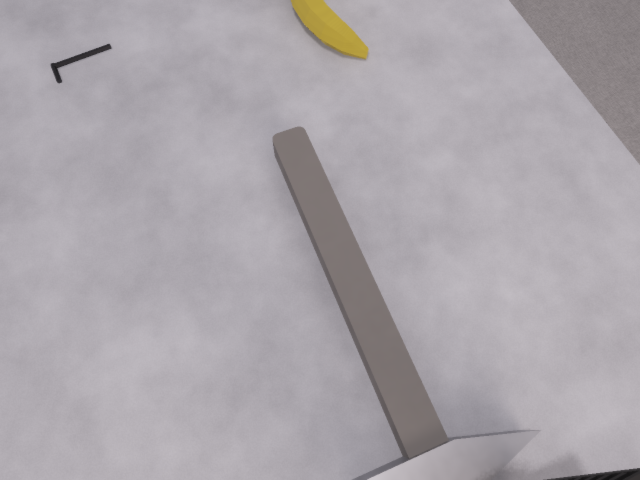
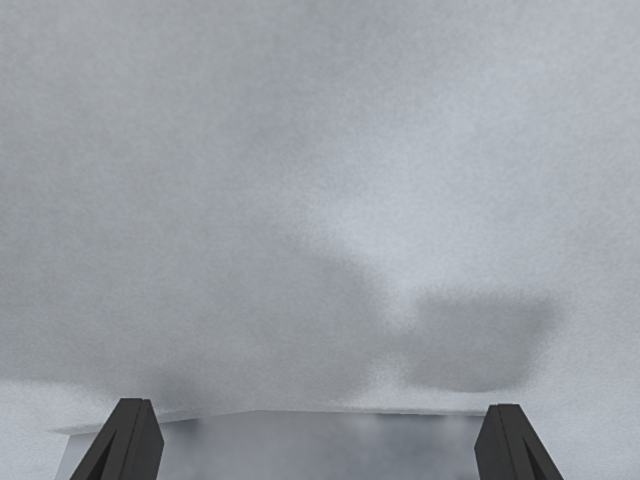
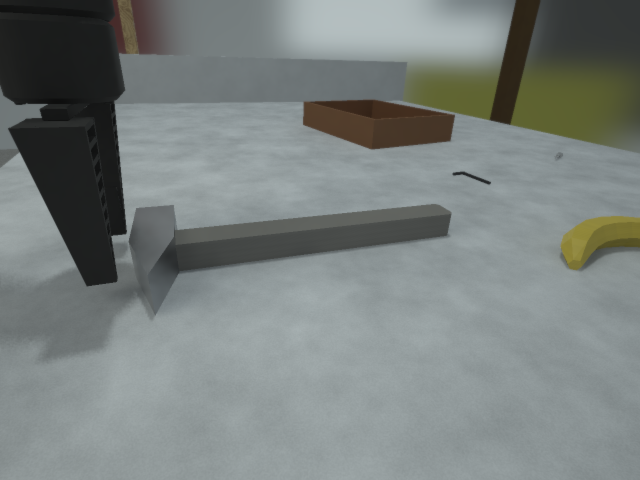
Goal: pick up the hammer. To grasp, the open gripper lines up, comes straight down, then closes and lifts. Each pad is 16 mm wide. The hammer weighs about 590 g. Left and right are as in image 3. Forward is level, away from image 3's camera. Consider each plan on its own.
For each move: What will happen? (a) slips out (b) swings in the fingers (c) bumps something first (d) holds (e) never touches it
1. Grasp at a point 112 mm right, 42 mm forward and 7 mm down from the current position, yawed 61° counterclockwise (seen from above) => c
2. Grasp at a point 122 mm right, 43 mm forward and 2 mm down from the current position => b
